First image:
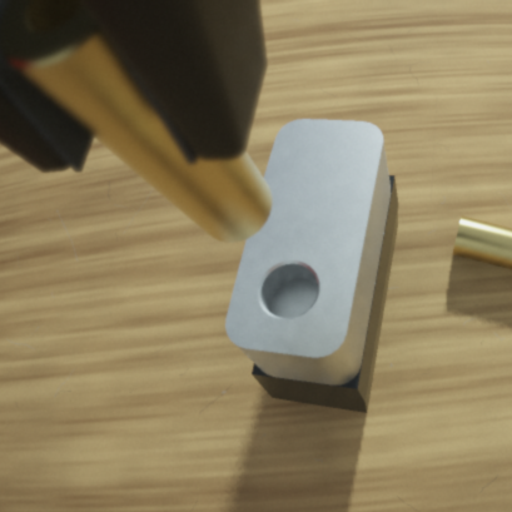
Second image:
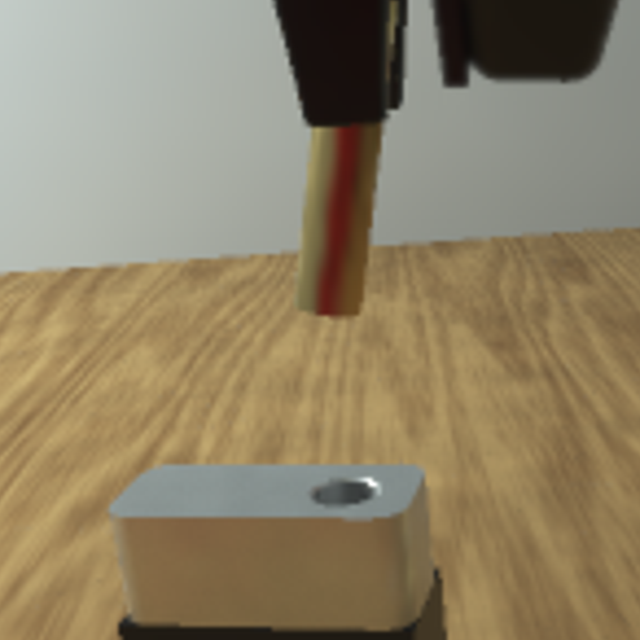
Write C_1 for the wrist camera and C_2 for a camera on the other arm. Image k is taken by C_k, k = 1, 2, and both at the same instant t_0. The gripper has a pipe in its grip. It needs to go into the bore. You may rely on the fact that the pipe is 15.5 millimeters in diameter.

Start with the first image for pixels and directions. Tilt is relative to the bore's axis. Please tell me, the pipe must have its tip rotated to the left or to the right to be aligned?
To the right.

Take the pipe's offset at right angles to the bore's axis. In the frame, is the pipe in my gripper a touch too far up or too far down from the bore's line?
down

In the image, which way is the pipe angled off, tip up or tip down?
Tip up
